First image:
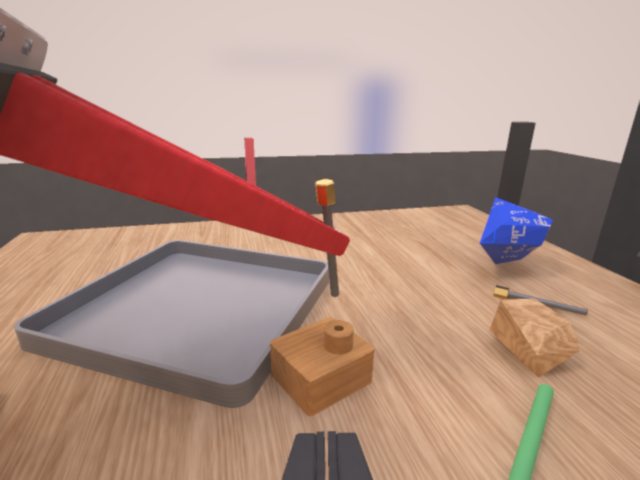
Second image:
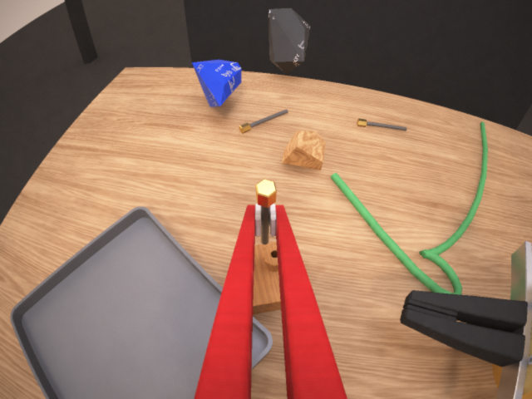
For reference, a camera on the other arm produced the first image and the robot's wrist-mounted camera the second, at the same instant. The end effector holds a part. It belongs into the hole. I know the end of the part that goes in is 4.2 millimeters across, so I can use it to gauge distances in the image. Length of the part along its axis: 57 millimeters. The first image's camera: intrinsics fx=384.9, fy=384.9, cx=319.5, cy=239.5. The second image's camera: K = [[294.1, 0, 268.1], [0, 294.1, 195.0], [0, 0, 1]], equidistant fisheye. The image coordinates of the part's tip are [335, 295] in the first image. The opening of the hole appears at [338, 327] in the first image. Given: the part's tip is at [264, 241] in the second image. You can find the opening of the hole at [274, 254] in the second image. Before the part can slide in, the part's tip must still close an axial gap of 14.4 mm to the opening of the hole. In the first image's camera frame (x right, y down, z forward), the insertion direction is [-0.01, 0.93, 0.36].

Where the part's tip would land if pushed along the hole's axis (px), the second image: [264, 253]
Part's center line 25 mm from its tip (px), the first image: [330, 249]

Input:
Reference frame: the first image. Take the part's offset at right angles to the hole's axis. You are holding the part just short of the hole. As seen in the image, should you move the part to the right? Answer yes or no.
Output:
Yes

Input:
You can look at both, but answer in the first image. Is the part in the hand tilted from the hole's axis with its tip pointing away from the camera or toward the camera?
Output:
Away

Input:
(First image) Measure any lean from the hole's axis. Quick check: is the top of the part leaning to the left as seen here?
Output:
Yes.

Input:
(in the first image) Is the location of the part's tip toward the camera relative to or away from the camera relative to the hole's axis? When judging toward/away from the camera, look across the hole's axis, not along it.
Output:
Away
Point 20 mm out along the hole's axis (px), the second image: [276, 237]
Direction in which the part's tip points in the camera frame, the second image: [-0.02, 0.50, 0.86]
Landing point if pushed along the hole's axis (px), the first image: [334, 321]
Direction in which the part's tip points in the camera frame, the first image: [0.10, 0.91, 0.41]
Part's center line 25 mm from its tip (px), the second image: [265, 222]
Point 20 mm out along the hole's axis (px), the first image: [340, 291]
